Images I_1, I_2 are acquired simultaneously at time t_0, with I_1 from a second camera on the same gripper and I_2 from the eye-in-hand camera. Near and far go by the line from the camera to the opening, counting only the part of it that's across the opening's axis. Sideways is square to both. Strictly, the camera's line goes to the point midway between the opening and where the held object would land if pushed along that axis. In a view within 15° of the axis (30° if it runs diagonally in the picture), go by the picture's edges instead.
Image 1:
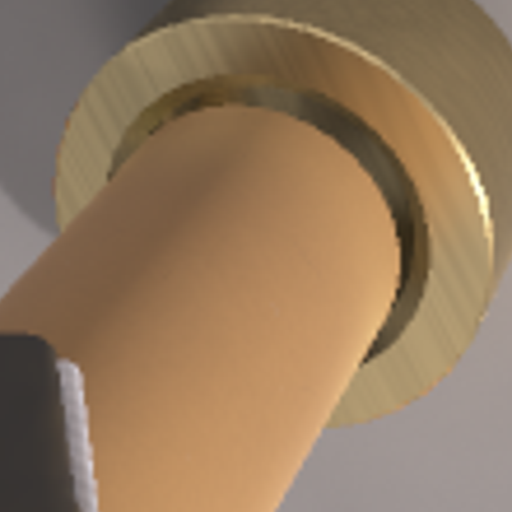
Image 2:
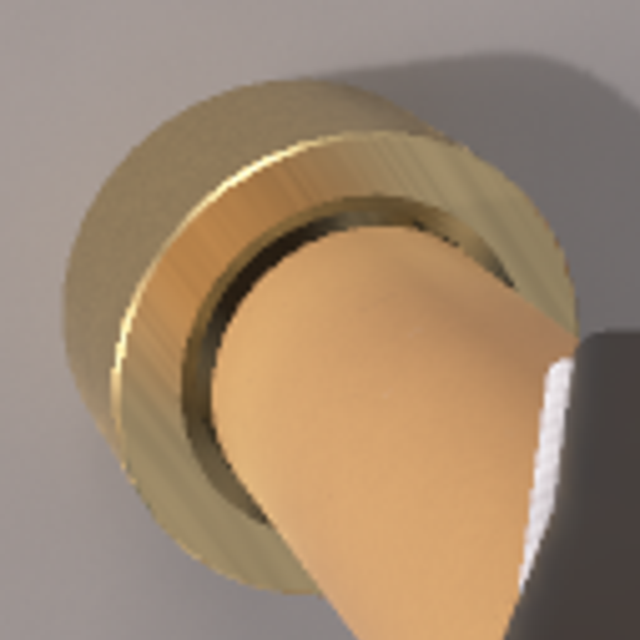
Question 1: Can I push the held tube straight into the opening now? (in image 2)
Yes. It's lined up and straight, so push it straight in.
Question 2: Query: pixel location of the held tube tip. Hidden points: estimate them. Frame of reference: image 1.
(253, 241)
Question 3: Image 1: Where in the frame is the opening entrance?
(262, 230)
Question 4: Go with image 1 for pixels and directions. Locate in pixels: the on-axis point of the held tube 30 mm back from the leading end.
(141, 395)
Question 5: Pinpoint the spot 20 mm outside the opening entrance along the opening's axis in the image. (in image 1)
(192, 325)
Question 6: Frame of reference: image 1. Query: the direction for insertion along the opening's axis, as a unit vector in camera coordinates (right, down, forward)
[0.44, -0.35, 0.83]
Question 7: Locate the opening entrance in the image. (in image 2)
(358, 368)
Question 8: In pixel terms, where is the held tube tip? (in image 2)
(366, 377)
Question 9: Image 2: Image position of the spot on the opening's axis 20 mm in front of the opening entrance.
(430, 443)
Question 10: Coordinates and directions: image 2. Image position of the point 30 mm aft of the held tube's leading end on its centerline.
(485, 496)
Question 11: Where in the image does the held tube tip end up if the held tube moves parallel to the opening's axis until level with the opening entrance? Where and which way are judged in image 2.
(358, 368)
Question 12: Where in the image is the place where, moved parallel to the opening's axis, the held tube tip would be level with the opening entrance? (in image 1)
(262, 230)
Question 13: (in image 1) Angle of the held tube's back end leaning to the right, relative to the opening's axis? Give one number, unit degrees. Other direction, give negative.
0
